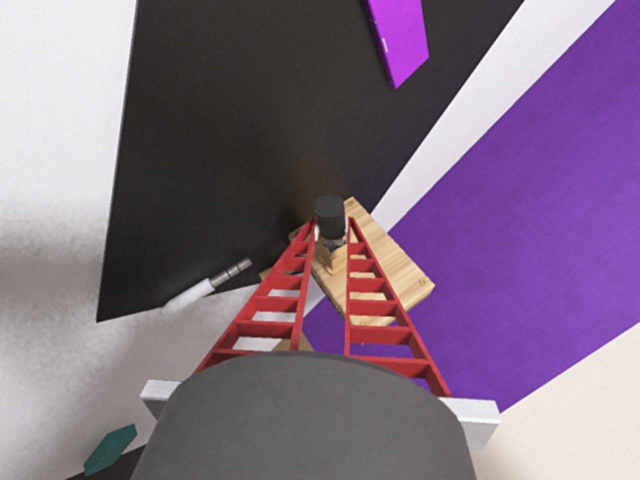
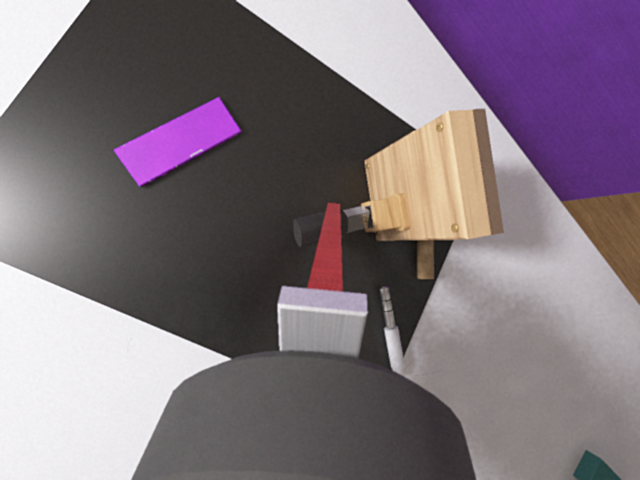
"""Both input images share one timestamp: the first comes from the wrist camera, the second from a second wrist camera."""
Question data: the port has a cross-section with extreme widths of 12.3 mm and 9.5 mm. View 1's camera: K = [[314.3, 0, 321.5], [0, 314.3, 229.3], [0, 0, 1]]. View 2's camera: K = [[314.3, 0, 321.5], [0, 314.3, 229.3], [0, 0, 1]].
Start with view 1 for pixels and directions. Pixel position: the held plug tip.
(334, 240)
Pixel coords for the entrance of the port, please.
(335, 243)
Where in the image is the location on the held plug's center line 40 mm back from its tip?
(329, 209)
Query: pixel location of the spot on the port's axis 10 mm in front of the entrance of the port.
(335, 235)
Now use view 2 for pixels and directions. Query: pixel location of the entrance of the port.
(369, 216)
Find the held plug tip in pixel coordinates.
(365, 216)
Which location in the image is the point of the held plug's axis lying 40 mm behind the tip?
(302, 231)
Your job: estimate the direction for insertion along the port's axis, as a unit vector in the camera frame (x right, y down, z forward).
[0.95, -0.15, 0.29]
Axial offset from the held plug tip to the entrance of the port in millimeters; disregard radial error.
1.5 mm
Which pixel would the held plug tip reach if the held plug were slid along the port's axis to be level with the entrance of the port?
(368, 216)
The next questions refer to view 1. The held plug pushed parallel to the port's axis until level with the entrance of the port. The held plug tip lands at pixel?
(334, 241)
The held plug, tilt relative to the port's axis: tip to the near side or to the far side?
Far side
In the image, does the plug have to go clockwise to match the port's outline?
No.
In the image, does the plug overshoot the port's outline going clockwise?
Yes.
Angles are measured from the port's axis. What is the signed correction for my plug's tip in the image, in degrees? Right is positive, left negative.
-2°
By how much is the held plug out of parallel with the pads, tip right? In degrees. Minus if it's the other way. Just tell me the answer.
+2
